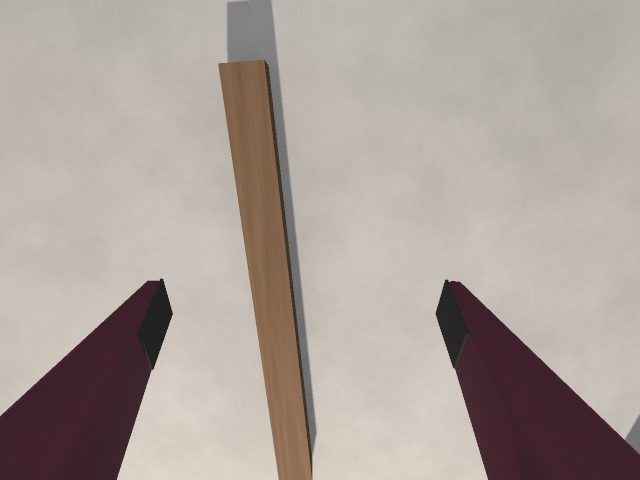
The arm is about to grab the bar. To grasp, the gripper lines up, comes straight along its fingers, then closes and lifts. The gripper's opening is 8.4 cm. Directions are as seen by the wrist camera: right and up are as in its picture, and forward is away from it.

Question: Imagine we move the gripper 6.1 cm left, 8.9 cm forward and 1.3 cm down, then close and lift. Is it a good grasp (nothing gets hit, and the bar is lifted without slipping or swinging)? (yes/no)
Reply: no

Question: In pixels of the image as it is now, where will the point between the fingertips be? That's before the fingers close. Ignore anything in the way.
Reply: (196, 297)

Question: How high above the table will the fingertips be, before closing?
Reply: 0.8 cm
